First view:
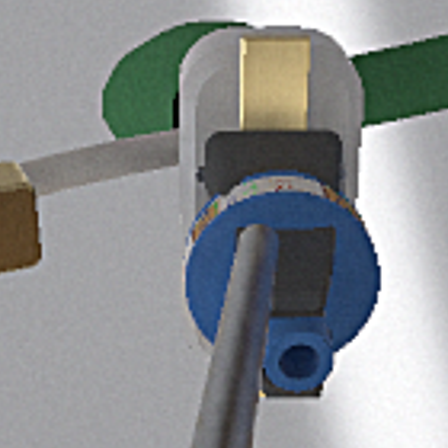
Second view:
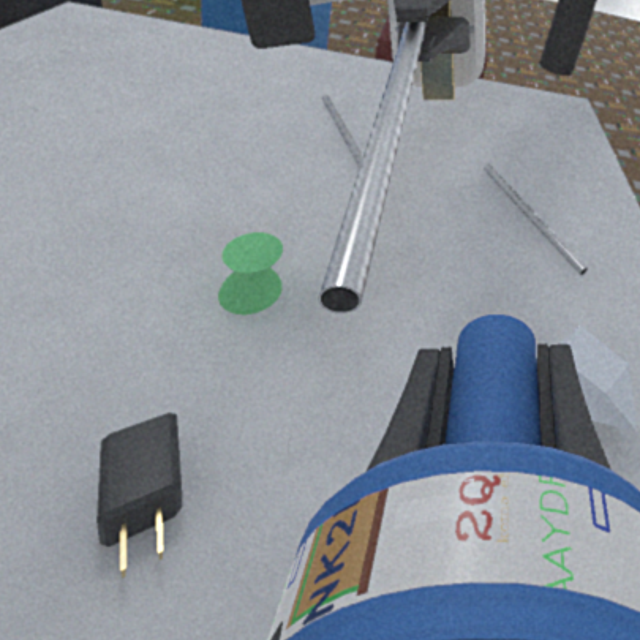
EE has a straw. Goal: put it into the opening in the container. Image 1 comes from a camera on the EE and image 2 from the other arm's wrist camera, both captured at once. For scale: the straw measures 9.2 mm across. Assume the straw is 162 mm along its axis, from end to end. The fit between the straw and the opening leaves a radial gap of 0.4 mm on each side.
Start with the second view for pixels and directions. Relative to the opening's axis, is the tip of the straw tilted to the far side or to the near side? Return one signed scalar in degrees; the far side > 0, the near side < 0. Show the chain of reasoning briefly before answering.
Tip at (340, 299)
50 mm back along its center line: (379, 155)
If it were straight, that would be at (392, 175)
The difference has a component of 18.5 px to the near side
At about 2.85 px/mm, that's 18.5 / 2.85 = 6.5 mm
Its rear end leans asin(6.5 / 50) = 7° that way, so its tip points to the far side
Answer: 7
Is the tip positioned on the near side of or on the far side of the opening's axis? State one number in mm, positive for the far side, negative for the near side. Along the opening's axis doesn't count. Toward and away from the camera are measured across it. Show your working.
The second view: tip at (340, 299), opening at (496, 342)
The first view: tip at (259, 243), opening at (299, 362)
Let g be the gap along the axis, d the offset away from the second view's camera, and s the offset to the right in the second view
s ≈ -34.7 mm
In the second view it looks 7.6 mm out along the axis: 0.75 g - 0.65 d - 0.13 s = 7.6
In the first view it looks -3.3 mm across the axis (right is positive): 1.0 d + 0.04 s = -3.3
Solving: g = 2.5 mm, d = -1.9 mm
Answer: -1.9
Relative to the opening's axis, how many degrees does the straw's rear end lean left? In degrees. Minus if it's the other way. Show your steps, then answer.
Tip at (340, 299)
50 mm back along its center line: (379, 155)
If it were straight, that would be at (392, 175)
The difference has a component of 14.8 px left
At about 3.35 px/mm, that's 14.8 / 3.35 = 4.4 mm
Its rear end leans asin(4.4 / 50) = 5° that way, so its tip points right
Answer: 5
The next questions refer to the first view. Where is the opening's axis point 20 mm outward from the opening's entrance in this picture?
(309, 411)
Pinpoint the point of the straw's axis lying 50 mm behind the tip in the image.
(239, 349)
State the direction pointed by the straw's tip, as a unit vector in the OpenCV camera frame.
[0.13, -0.33, 0.93]
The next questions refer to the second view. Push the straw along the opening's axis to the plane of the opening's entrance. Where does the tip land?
(335, 309)
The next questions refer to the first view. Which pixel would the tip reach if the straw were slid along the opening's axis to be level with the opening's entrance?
(258, 237)
